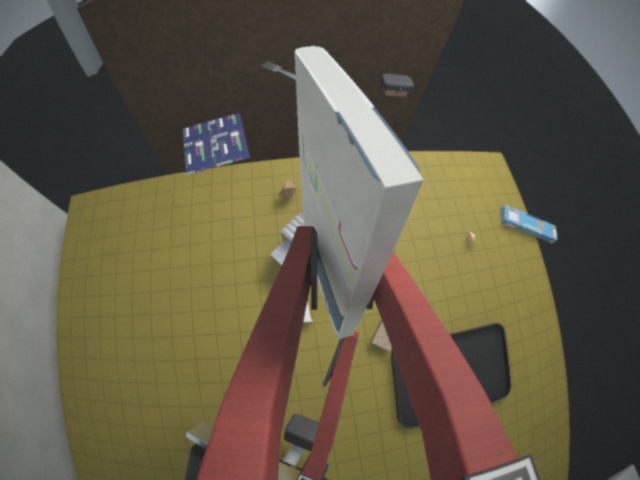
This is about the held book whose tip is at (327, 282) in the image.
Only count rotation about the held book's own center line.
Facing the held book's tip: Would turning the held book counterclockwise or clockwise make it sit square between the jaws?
Counterclockwise

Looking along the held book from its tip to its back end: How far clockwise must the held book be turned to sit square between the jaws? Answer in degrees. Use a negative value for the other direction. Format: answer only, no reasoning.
-17

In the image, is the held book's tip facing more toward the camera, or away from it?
Away
